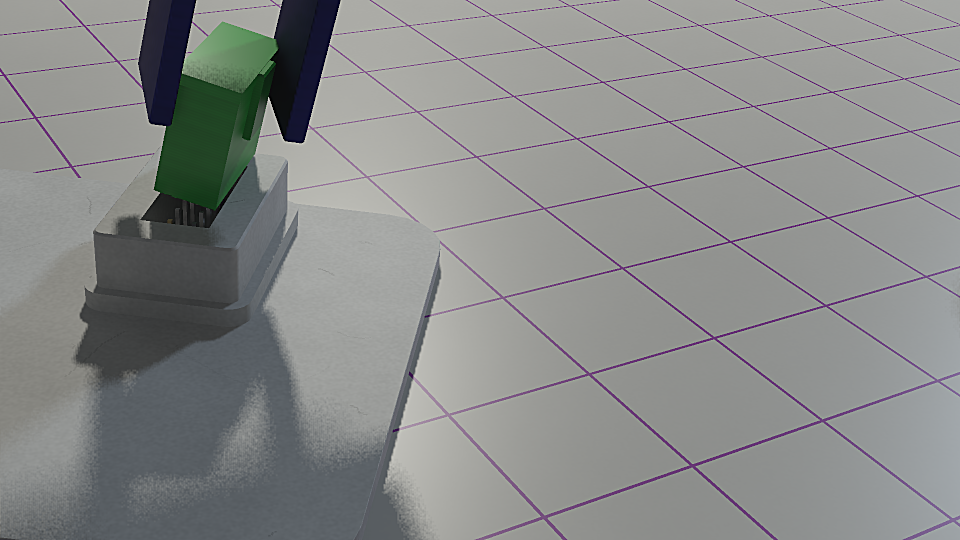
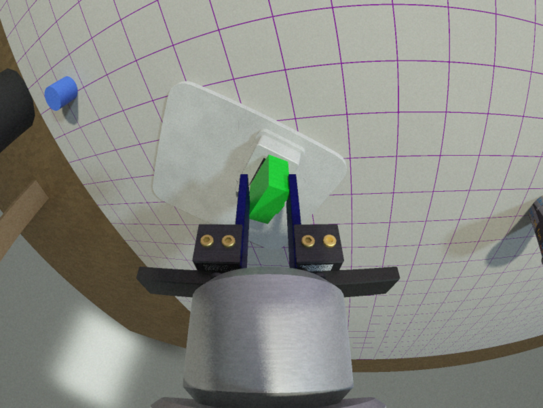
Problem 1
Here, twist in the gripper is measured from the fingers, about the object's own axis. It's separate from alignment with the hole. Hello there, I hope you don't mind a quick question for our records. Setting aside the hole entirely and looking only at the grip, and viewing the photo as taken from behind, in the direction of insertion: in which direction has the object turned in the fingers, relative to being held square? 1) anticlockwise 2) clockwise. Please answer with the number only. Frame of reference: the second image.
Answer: 2
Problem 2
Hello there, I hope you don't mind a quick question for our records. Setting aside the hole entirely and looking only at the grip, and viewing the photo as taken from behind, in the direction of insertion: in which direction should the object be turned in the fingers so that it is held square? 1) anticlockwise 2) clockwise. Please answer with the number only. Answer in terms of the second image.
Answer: 1
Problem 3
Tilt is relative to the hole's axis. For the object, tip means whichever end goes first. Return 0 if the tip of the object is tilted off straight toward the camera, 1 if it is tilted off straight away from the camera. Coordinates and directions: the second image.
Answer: 0
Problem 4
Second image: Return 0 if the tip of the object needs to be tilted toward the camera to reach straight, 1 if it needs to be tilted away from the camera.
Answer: 1
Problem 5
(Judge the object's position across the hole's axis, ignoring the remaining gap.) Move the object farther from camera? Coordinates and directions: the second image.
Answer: Yes
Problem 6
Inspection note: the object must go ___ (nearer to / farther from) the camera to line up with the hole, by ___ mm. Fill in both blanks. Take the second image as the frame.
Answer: Farther from, 5.3 mm
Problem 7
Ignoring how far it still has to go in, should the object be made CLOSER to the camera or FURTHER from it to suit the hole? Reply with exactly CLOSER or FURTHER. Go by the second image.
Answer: FURTHER
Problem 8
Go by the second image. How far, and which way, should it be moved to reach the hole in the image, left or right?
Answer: 1.1 mm left
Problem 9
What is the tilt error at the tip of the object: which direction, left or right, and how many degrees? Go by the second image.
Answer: Left, 12°
